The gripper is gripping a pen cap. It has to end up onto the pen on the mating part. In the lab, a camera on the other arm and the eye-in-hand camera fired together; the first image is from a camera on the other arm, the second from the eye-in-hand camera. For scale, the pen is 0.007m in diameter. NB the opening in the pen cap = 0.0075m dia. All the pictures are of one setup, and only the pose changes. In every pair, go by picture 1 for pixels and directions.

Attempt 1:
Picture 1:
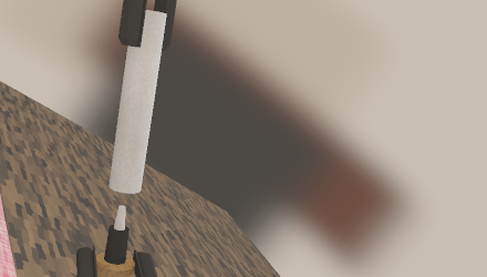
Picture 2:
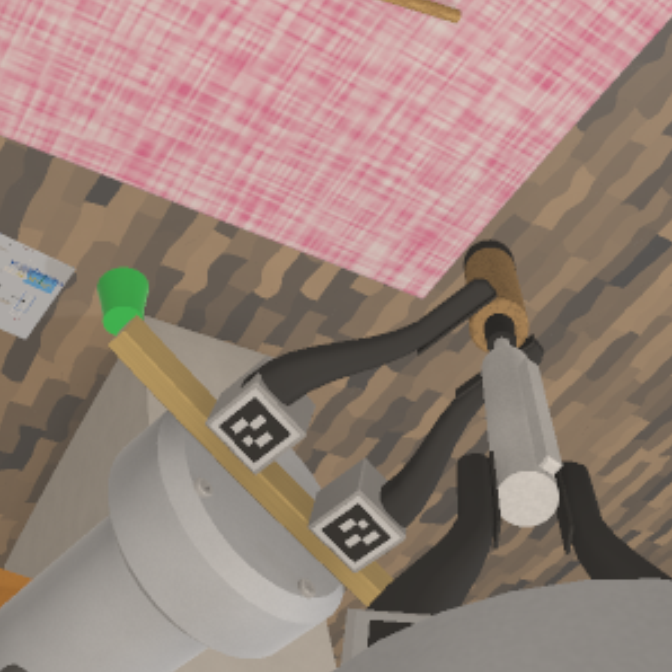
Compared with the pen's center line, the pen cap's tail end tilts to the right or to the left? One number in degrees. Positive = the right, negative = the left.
0.0
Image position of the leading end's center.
(124, 189)

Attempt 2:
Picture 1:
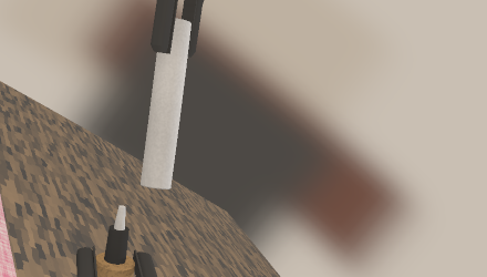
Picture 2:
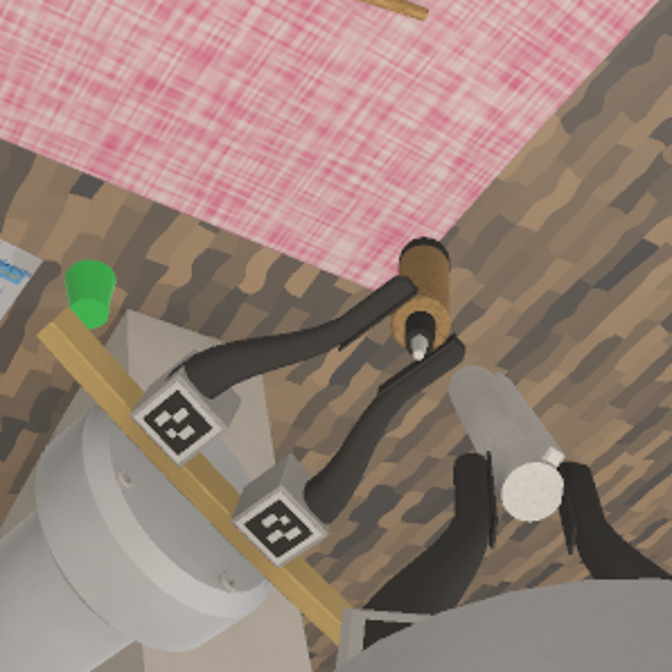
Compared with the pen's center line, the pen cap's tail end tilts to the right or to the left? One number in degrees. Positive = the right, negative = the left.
-1.2
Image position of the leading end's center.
(155, 187)

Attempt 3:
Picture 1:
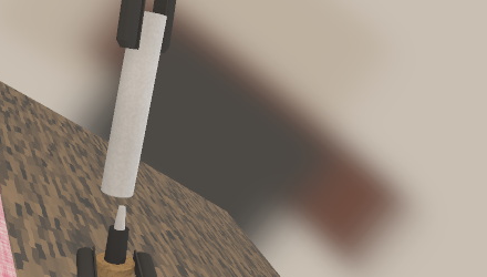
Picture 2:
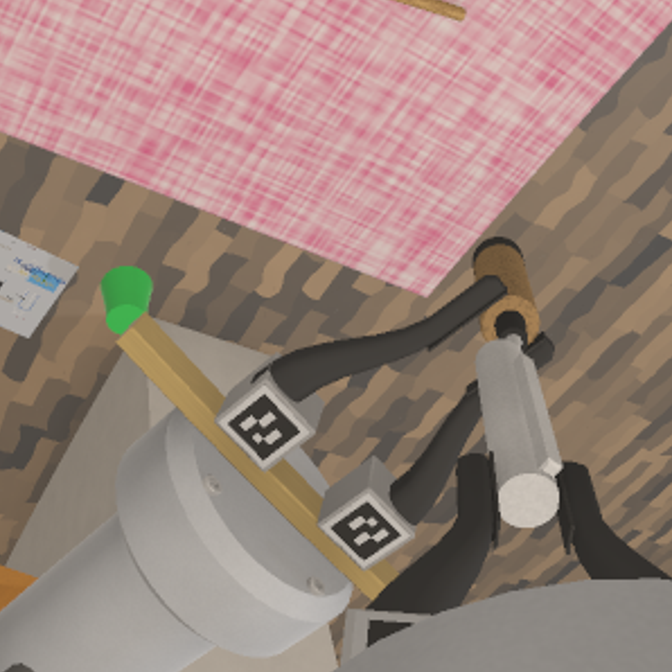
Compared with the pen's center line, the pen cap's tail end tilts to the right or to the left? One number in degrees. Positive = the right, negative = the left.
2.4
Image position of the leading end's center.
(116, 192)

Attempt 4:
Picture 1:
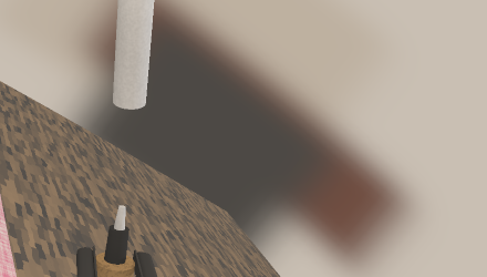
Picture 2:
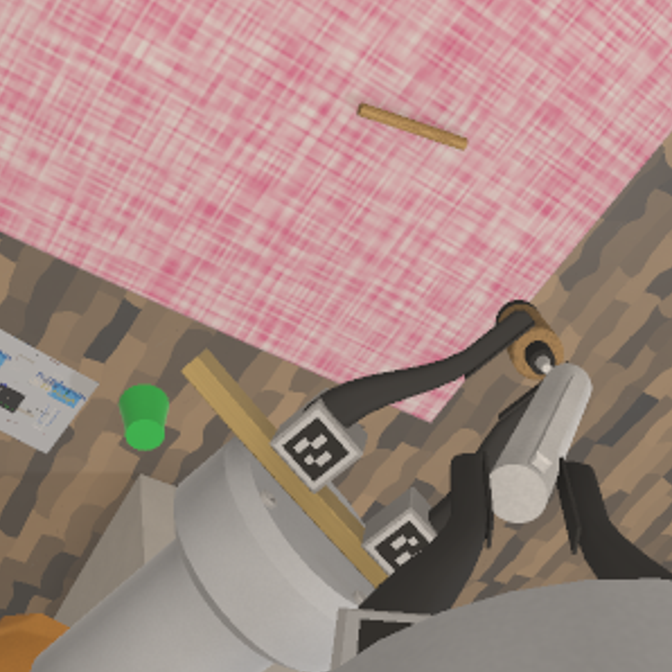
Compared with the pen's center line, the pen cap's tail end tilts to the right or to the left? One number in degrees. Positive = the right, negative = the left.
-3.6
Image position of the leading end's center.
(129, 103)

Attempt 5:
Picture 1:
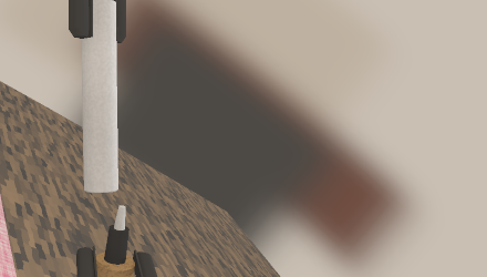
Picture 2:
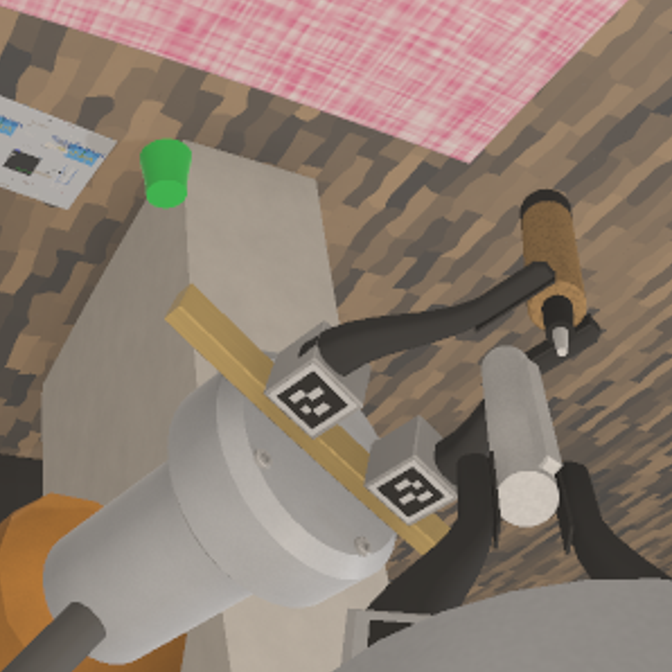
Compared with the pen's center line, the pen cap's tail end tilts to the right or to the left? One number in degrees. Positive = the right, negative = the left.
-8.5
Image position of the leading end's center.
(101, 190)

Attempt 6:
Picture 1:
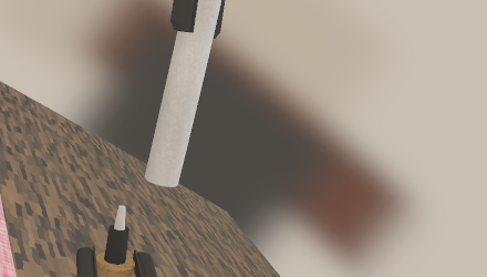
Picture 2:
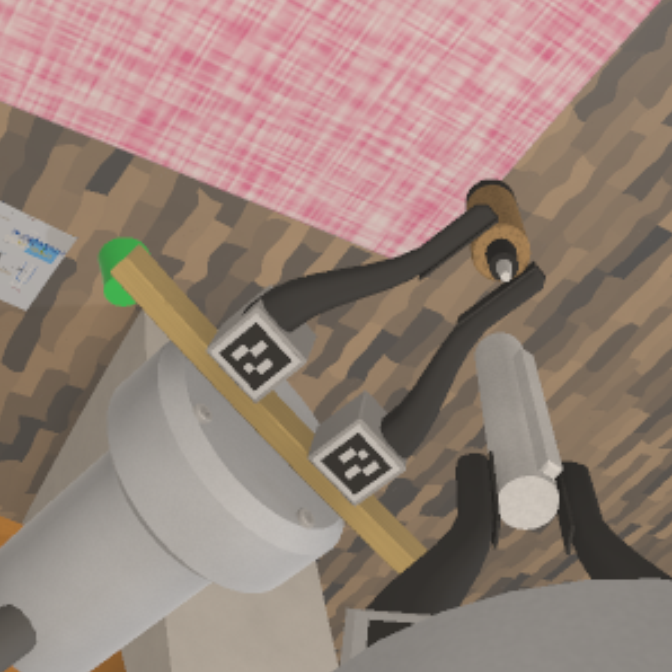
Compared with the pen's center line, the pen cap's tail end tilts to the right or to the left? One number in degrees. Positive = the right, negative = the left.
4.2
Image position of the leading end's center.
(161, 181)
